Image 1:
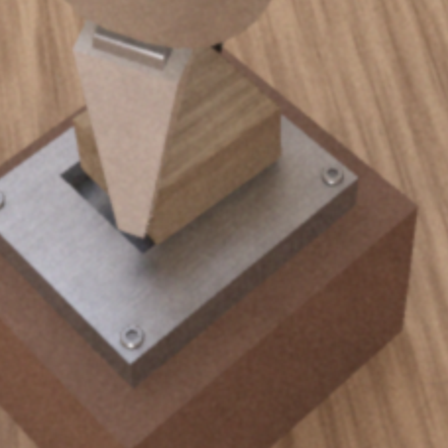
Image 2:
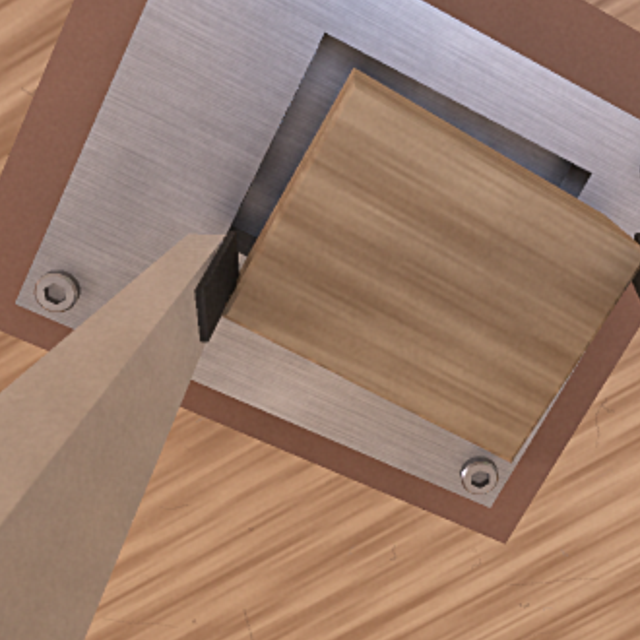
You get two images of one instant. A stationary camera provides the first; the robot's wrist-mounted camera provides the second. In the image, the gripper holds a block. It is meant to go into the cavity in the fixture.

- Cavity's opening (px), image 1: (162, 167)
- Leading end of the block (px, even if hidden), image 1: (181, 163)
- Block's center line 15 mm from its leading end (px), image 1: (178, 132)
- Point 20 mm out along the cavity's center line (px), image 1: (159, 127)
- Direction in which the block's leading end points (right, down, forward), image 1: [0.04, 0.67, 0.74]
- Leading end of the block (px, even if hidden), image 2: (424, 239)
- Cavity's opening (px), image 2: (407, 208)
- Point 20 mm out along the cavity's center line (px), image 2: (414, 242)
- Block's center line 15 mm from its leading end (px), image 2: (432, 265)
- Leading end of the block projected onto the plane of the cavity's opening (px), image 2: (424, 238)
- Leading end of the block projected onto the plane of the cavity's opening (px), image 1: (181, 164)
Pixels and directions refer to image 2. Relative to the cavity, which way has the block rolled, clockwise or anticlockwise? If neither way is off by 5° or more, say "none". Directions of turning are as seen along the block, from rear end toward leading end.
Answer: none
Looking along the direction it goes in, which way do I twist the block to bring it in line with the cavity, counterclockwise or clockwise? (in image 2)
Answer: Twist it 2.8° counterclockwise.
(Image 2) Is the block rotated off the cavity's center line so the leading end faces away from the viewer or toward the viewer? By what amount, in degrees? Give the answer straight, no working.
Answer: 1.1° away
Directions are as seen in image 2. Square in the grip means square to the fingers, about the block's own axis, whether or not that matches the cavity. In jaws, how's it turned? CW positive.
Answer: +30.5°
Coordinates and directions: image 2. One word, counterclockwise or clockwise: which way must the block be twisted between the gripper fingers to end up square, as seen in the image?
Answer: counterclockwise
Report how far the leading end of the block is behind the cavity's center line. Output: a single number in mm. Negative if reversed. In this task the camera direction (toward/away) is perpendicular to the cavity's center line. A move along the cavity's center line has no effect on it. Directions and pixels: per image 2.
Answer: 5.7
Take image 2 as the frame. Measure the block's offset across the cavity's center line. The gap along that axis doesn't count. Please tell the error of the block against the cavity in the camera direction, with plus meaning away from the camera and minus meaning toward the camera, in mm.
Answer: +5.7 mm
